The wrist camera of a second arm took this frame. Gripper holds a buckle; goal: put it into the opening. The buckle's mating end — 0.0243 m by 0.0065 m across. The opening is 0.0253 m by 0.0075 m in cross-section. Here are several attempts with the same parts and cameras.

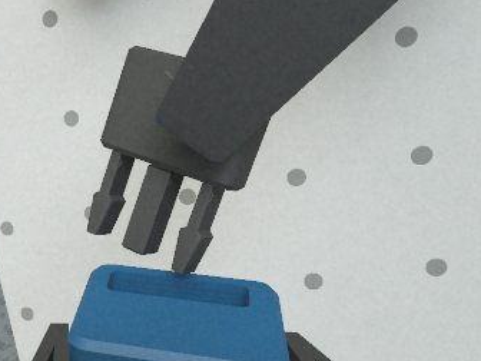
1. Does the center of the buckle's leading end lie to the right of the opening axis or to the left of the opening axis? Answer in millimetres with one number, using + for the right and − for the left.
-7.7

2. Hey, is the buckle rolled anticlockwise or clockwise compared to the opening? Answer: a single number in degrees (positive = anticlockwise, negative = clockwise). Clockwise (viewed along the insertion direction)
-25

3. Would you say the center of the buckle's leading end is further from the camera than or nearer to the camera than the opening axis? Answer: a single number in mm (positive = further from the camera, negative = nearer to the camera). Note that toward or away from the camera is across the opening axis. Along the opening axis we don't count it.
8.3

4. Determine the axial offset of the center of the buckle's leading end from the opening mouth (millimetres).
2.7 mm

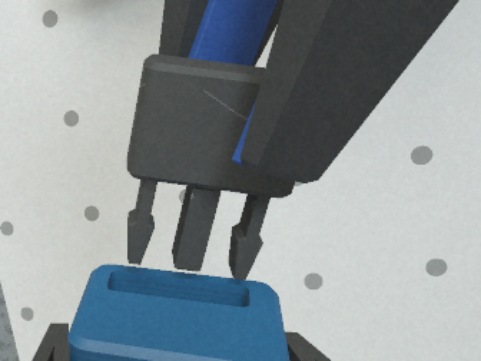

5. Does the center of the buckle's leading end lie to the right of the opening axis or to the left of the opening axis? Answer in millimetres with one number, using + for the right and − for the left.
0.9

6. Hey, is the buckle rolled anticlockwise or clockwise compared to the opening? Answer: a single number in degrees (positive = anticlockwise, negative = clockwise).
8

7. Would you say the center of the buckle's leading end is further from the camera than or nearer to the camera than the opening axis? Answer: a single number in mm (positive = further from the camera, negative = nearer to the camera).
5.7

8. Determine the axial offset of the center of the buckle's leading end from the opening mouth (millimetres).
2.3 mm

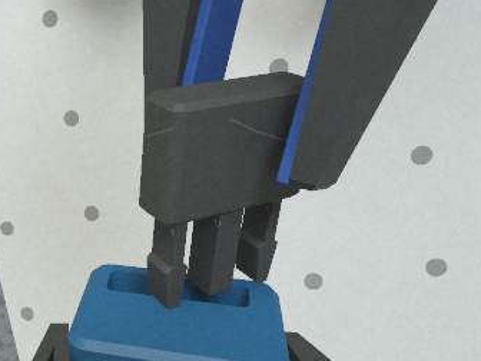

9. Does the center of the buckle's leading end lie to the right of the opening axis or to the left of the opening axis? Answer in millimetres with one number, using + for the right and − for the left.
5.4

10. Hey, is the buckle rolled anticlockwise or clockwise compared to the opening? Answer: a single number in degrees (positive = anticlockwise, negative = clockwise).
38

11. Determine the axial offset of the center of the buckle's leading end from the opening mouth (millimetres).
0.6 mm

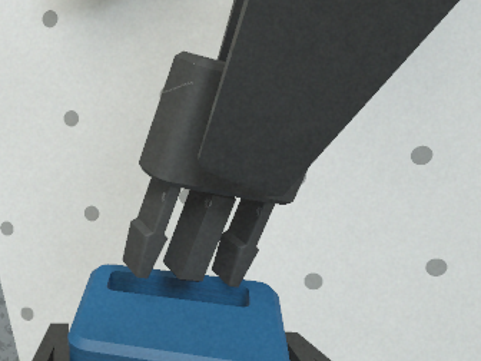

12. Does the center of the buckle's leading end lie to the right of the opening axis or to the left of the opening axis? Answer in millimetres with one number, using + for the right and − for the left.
0.4

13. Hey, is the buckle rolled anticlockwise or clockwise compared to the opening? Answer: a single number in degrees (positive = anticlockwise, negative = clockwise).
32

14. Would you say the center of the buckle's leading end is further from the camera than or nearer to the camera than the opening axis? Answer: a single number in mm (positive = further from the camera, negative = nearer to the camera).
0.0

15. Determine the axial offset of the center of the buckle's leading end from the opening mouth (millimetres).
3.1 mm

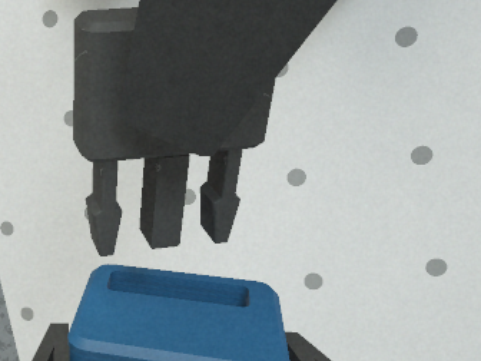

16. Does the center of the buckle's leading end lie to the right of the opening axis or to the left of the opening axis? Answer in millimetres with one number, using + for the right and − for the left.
-4.0

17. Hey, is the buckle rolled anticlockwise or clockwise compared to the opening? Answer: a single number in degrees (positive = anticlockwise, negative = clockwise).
24

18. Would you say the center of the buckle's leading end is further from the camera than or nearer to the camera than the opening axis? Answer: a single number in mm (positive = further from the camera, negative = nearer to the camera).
-5.8

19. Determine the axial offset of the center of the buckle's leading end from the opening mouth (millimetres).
12.3 mm

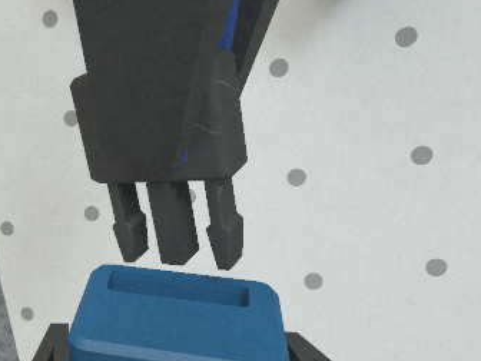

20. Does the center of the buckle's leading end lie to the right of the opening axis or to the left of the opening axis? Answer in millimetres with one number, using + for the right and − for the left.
0.1

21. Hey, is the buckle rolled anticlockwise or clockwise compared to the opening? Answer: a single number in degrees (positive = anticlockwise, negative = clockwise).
-23

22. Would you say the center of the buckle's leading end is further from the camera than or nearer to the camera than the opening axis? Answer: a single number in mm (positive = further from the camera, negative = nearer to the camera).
6.0

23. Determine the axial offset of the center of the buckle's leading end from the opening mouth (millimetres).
3.0 mm

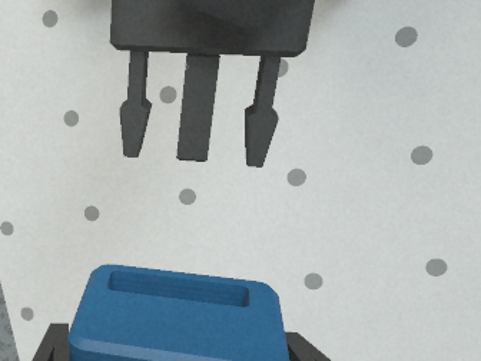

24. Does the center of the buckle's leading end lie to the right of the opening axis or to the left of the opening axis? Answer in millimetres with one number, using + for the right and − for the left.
0.0

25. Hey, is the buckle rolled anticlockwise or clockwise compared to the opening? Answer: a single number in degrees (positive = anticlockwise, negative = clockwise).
0

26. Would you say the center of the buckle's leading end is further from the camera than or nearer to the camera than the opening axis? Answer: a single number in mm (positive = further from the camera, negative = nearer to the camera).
0.0

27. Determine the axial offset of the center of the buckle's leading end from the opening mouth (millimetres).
25.3 mm

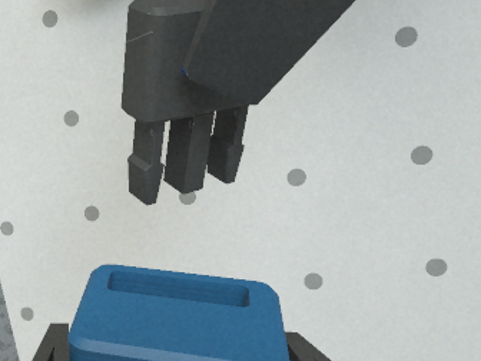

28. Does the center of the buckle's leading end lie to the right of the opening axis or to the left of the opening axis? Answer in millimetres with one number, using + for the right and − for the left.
-1.1

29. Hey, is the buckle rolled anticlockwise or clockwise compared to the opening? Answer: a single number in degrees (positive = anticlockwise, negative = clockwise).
41

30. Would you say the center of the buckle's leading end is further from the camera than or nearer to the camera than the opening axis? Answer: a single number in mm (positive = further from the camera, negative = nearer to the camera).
19.6

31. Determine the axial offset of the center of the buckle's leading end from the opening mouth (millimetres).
12.3 mm
